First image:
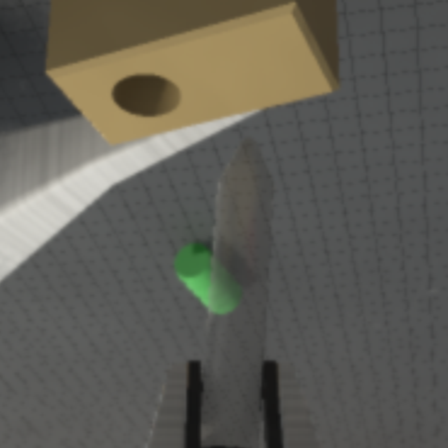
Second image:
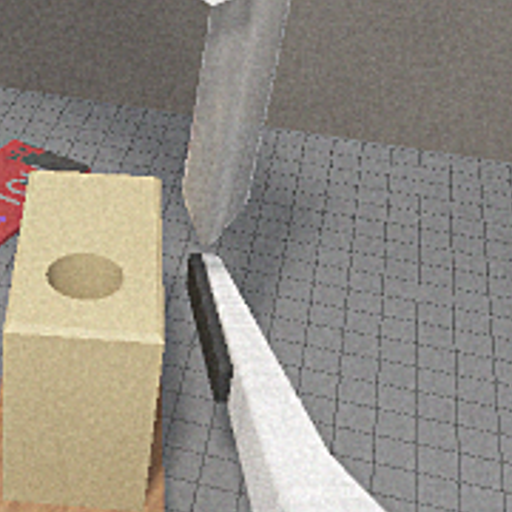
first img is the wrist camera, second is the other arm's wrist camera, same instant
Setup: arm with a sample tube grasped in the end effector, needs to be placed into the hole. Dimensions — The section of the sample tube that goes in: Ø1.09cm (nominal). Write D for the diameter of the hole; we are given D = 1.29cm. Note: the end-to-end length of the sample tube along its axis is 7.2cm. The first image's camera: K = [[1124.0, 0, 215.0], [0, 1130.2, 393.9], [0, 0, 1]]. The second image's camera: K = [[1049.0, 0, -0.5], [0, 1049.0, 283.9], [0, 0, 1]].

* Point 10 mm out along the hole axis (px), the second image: x=88, y=226
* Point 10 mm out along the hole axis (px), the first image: x=144, y=141
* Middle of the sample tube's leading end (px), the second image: x=206, y=239

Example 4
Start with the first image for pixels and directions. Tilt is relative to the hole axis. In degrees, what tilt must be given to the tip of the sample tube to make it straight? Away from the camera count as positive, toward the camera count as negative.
+2.8°

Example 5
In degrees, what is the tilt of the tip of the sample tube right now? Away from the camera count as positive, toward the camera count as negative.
-2.8°

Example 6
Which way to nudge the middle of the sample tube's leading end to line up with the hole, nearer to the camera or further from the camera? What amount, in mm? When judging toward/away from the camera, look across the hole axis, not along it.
Nearer, 13.5 mm

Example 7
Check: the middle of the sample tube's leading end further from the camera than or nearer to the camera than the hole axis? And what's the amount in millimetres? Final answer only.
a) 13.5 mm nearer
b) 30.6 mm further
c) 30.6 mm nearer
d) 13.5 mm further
d
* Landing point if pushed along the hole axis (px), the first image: x=249, y=140
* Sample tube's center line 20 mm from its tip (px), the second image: x=224, y=143
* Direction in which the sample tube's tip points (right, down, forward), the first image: [0.07, -0.94, 0.32]
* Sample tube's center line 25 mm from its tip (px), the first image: x=241, y=256
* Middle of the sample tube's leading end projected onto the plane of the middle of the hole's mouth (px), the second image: x=206, y=240
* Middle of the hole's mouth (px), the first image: x=146, y=95

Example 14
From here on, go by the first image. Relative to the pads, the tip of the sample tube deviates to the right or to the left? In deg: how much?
Right, 4.0°
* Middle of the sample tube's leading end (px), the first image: x=249, y=141
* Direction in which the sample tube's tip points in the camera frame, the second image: [-0.01, 0.74, 0.67]

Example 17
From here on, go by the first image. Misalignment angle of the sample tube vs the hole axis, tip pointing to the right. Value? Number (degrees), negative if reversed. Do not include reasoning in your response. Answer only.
3.4

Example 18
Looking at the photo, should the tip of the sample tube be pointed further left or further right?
It should be pointed further left.

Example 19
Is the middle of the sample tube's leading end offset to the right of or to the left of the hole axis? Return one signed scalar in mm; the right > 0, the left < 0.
19.7
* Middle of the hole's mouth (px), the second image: x=85, y=275
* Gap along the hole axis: 0.2 mm

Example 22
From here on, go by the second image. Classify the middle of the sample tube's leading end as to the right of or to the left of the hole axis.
Right

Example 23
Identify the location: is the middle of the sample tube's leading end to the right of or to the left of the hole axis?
Right
